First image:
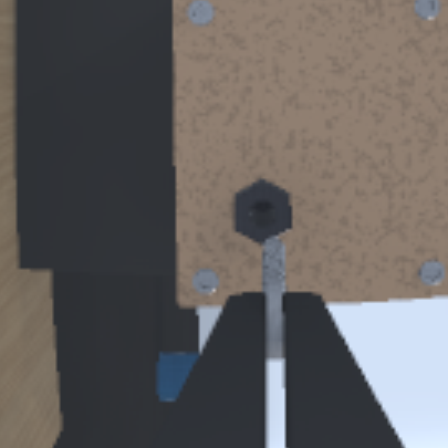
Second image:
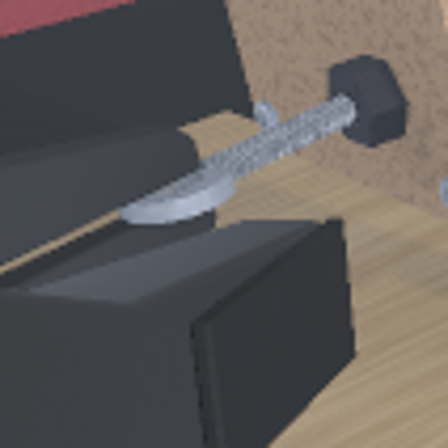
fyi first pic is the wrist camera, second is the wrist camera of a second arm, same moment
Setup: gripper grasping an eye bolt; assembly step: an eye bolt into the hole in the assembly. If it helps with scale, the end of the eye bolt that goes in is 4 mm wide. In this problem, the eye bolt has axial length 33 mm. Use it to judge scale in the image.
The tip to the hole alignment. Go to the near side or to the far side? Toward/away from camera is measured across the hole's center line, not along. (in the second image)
Far side
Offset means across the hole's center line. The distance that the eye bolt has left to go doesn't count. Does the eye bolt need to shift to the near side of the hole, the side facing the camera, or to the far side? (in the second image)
far
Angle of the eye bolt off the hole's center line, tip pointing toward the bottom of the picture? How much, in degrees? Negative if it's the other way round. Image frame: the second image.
-5
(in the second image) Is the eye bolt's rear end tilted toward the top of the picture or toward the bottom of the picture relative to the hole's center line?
Down
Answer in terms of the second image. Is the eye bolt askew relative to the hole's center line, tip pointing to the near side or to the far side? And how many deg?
13 degrees to the far side
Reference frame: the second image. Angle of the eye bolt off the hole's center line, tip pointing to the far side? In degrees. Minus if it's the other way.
13
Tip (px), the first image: (273, 246)
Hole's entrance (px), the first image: (262, 214)
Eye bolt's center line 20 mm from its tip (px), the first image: (274, 299)
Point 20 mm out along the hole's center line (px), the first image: (262, 237)
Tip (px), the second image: (346, 108)
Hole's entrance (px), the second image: (347, 108)
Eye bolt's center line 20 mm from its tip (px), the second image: (220, 169)
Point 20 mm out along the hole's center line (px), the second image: (203, 158)
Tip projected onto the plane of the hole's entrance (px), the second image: (365, 102)
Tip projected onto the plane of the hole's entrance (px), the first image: (273, 242)
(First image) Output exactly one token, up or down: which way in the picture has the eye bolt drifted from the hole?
down
